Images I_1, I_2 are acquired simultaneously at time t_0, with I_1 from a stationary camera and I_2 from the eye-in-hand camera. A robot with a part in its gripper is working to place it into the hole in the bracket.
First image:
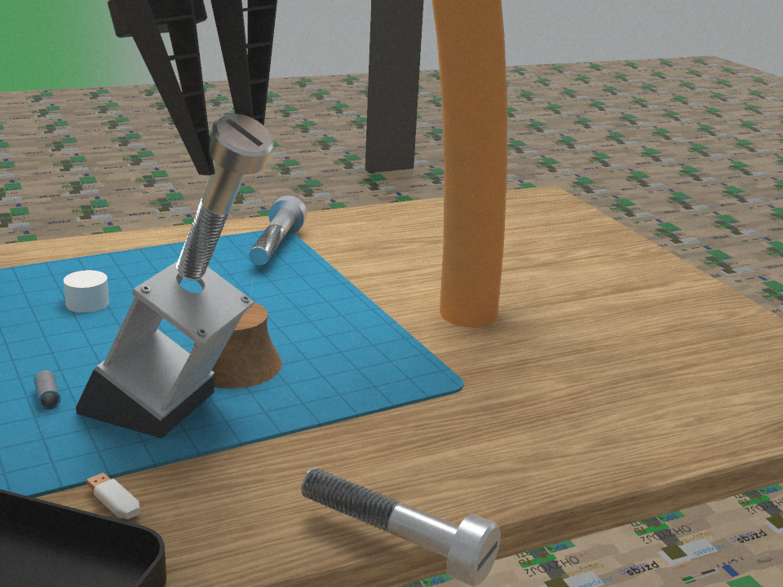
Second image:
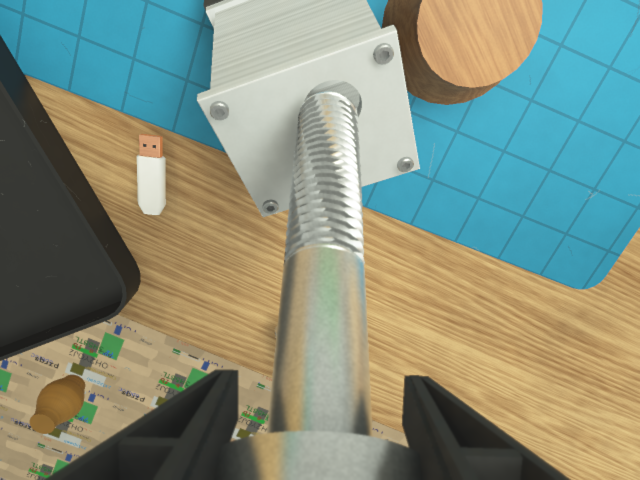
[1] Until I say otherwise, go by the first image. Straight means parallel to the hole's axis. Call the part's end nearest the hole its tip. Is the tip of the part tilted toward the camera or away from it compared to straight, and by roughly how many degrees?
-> Away from the camera, 8.2°
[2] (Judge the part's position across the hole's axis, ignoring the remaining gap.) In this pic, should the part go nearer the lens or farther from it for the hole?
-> Farther
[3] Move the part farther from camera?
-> Yes
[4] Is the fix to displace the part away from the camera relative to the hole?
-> Yes
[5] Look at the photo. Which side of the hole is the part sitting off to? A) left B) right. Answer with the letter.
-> A
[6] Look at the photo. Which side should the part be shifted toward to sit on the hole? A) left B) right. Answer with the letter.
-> B
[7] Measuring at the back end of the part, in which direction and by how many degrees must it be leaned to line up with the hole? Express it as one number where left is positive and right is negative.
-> -3.8°
